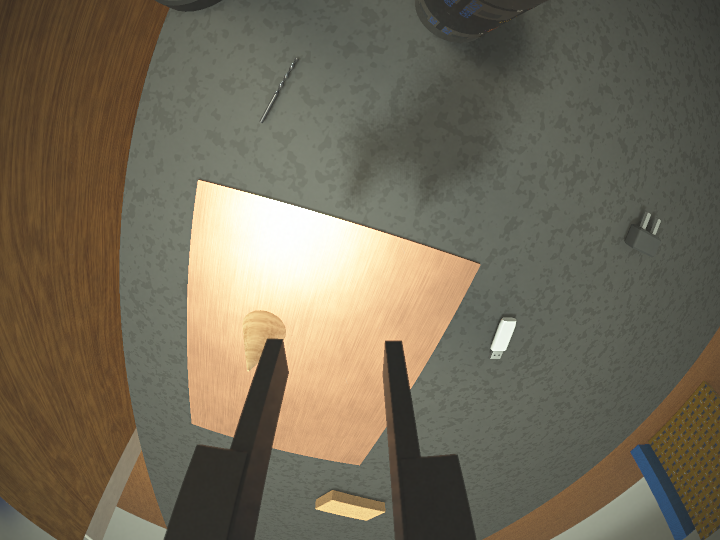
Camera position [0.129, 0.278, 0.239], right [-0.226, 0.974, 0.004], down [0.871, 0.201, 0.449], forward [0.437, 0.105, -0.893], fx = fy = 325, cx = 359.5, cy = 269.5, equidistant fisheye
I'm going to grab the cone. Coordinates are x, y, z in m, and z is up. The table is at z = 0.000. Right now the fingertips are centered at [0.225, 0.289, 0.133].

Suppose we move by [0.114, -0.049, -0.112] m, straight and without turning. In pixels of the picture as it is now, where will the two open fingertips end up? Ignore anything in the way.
[245, 353] and [289, 355]

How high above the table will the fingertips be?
0.021 m

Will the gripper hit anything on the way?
Yes.

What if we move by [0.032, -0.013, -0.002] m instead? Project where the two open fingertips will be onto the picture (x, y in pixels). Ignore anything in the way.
[257, 391] and [341, 396]

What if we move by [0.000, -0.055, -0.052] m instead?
[214, 276] and [283, 277]

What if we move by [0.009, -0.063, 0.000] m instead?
[162, 337] and [240, 343]

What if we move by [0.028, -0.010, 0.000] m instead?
[261, 390] and [347, 394]
